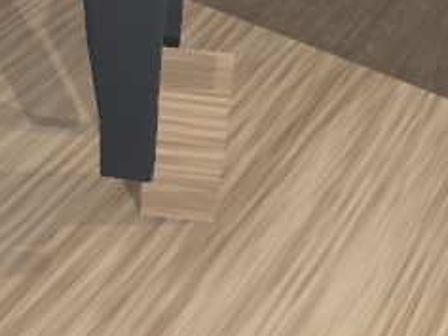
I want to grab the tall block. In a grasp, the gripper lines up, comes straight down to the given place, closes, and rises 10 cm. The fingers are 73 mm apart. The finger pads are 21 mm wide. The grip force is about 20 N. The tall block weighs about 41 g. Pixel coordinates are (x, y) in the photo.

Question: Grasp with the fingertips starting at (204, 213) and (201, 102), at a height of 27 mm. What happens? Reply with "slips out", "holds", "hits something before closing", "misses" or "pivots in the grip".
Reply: holds
